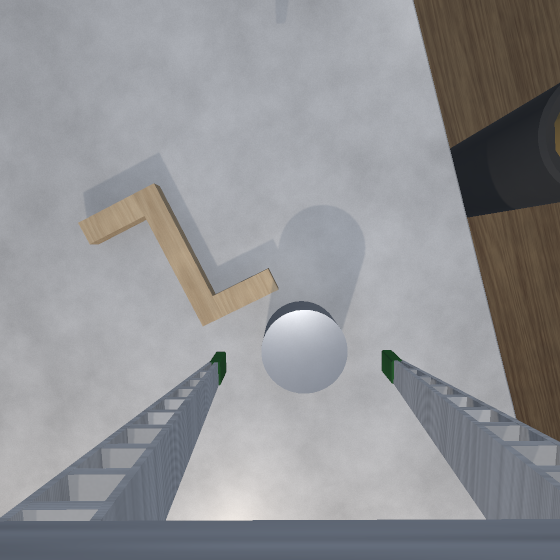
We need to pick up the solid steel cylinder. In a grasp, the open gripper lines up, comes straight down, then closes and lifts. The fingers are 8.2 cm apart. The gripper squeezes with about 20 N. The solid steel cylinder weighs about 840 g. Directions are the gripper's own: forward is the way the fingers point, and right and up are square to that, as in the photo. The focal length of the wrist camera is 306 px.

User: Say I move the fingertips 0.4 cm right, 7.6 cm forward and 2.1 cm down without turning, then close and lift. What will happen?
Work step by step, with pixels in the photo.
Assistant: Open fingertips: (249, 351) and (354, 350)
Their height above the table: 1.5 cm
Way in: clear.
The fingers overlap it by 2.1 cm from their tips.
Width at the pads: 6.0 cm
Once gripped, the pads press on it about 5° from head-on.
Weight: about 840 g
Center of mass: (302, 344), 0.6 cm horizontally from the middle of where it's gripped
The pads can hold that.
Answer: It's held firmly, and lifts cleanly.

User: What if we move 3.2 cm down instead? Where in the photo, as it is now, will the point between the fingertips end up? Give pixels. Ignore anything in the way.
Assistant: (303, 418)

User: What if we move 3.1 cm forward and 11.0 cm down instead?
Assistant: (301, 503)
